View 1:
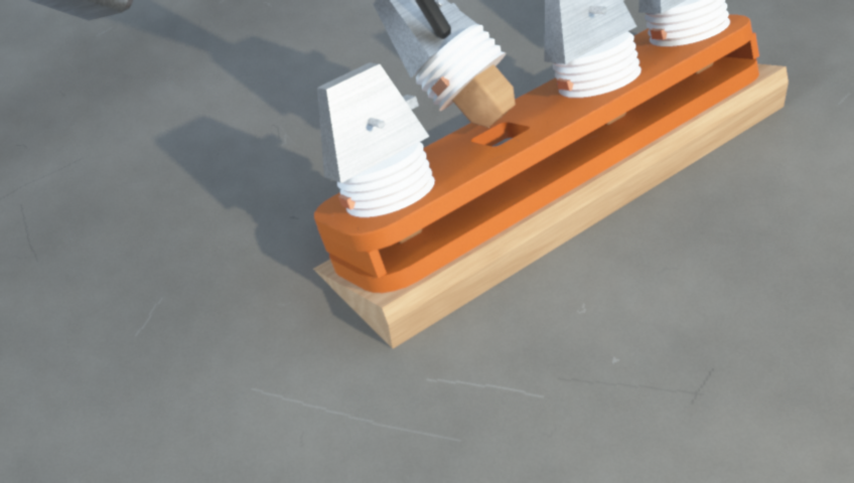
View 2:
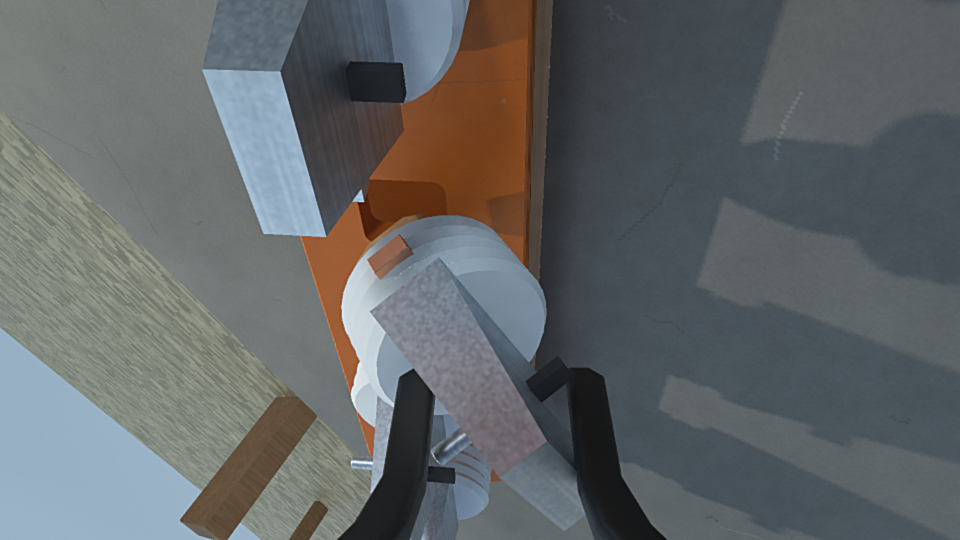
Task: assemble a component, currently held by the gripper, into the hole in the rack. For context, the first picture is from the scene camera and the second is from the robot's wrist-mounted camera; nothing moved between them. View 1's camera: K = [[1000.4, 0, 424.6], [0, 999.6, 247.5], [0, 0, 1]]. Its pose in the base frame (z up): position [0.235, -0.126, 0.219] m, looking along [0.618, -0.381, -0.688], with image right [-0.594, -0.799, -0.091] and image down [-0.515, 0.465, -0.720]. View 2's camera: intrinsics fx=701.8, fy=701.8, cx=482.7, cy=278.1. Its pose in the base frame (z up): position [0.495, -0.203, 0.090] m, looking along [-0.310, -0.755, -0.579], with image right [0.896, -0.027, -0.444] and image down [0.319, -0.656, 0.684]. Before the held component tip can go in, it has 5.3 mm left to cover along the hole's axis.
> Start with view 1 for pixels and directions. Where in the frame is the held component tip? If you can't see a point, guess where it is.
(501, 116)
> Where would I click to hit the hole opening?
(500, 134)
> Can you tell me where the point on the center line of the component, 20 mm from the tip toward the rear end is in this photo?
(461, 69)
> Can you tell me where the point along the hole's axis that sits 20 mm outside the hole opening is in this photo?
(483, 77)
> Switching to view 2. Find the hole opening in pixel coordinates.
(403, 214)
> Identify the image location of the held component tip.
(399, 246)
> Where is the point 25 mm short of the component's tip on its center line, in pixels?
(457, 336)
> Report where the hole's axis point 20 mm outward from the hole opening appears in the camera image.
(381, 304)
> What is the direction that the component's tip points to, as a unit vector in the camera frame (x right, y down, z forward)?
[-0.42, -0.55, 0.72]
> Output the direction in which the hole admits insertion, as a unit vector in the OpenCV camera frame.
[0.10, -0.75, 0.65]
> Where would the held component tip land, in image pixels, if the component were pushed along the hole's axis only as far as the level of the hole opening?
(404, 224)
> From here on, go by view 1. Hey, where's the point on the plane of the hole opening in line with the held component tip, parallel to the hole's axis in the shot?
(506, 130)
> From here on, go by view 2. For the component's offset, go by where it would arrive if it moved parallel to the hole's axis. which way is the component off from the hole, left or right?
right
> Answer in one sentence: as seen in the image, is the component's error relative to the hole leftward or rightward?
Its error is rightward.
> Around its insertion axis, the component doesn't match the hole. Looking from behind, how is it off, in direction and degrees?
Counter-clockwise by 26.2°
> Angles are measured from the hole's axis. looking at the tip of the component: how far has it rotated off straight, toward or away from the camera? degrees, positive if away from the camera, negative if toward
+19.7°
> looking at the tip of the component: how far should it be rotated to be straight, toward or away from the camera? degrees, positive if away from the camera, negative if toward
-19.7°
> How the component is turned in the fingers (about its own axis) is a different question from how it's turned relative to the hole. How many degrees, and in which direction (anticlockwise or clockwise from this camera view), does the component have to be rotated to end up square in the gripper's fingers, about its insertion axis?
28.6°, clockwise
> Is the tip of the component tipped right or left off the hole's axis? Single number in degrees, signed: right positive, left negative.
-26.4
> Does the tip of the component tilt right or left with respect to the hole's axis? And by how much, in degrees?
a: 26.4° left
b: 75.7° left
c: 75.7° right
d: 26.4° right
a
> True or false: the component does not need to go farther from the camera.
True
